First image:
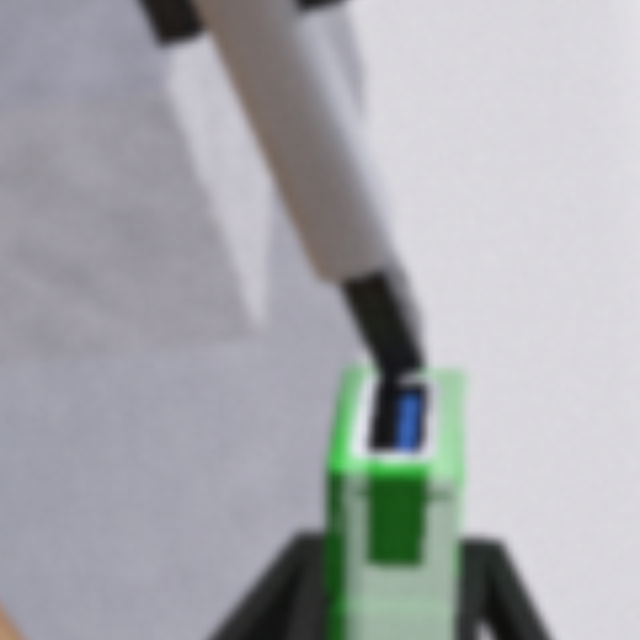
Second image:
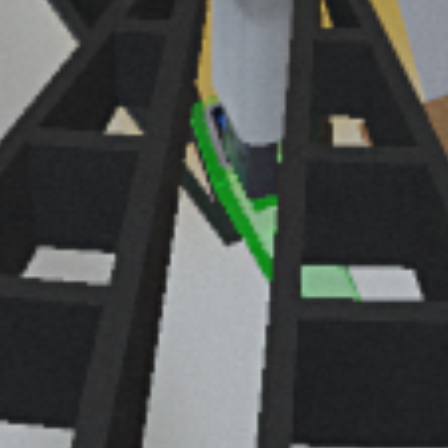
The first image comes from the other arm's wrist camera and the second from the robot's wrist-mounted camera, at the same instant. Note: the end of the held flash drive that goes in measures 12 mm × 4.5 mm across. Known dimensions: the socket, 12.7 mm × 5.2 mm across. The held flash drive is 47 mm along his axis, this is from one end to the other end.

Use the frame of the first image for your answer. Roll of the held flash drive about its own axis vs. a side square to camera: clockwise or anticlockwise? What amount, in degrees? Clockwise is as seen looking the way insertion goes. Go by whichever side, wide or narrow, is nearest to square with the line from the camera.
9.6° clockwise
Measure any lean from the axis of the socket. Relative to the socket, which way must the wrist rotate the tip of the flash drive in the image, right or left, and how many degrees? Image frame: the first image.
Left, 20.8 degrees
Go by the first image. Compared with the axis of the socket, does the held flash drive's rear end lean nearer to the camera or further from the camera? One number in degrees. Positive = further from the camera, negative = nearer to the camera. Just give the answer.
0.6
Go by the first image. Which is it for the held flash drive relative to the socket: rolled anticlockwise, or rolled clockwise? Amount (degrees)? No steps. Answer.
4.6° anticlockwise
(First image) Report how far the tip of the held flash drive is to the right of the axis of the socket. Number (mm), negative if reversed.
0.4
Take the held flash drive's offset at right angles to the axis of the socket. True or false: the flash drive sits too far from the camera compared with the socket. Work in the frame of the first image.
True
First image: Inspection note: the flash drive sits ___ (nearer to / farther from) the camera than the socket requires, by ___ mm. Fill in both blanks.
Farther from, 10.8 mm
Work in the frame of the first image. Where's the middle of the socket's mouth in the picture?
(398, 416)
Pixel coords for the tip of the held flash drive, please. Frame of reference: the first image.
(403, 349)
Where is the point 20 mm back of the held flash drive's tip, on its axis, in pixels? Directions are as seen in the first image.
(325, 165)
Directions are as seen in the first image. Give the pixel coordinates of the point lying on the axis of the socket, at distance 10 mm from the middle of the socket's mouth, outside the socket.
(399, 317)
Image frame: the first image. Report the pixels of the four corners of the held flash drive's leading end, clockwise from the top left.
(380, 328), (424, 313), (427, 372), (381, 387)
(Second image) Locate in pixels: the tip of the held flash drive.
(250, 172)
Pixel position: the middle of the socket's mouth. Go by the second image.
(234, 129)
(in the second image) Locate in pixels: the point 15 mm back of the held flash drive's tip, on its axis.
(251, 91)
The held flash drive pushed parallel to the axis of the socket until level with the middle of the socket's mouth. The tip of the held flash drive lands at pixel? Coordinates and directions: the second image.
(252, 176)
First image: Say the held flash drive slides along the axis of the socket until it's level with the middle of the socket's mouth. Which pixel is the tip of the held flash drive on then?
(403, 358)
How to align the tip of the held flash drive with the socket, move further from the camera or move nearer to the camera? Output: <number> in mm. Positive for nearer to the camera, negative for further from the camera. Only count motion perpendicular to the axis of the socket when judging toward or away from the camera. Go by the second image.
-10.8
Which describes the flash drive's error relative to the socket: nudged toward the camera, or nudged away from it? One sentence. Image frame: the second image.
It's nudged toward the camera.
